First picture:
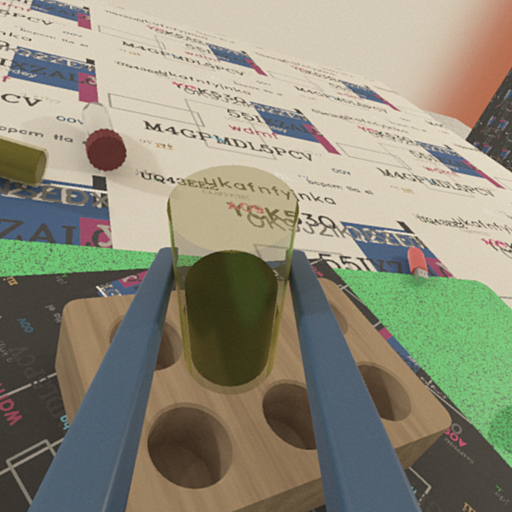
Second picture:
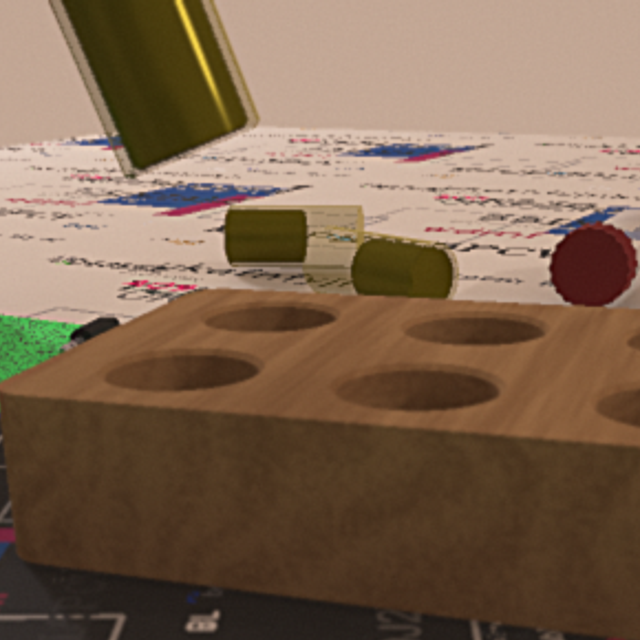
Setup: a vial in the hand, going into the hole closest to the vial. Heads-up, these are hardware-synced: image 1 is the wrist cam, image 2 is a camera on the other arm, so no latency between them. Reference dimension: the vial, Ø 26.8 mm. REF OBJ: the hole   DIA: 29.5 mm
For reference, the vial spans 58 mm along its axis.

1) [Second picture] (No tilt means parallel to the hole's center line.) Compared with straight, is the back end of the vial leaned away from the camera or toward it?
Away from the camera
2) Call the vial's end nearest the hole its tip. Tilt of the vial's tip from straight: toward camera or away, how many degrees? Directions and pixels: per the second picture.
Toward, 6°
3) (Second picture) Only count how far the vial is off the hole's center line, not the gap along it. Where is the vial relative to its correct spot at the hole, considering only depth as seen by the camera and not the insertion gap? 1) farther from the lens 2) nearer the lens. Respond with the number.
1
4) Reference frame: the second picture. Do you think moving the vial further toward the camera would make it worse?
No
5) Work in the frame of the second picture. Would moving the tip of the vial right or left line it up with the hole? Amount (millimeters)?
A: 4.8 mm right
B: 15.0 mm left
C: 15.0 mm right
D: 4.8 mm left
D
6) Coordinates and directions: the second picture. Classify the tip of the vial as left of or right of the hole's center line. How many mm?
right, 4.8 mm
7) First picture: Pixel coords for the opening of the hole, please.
(191, 443)
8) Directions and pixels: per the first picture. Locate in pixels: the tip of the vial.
(229, 353)
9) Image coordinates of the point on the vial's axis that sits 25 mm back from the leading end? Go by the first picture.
(230, 302)
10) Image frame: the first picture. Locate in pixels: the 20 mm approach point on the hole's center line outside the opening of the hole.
(208, 407)
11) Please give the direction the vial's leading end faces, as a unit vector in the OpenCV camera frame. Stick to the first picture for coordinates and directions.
[0.00, 0.67, 0.74]
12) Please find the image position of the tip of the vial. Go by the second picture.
(194, 153)
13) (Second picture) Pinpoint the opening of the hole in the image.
(181, 368)
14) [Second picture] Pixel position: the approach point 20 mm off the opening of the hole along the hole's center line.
(174, 262)
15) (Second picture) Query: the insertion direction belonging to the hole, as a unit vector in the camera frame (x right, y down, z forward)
[0.02, 0.93, 0.38]
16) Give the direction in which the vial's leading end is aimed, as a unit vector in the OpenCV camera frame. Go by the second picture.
[0.37, 0.88, 0.30]
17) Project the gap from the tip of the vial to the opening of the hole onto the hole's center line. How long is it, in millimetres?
39.0 mm
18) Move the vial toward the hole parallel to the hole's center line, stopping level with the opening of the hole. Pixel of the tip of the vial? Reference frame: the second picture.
(206, 363)
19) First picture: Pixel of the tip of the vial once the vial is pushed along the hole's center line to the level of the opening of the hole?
(195, 429)
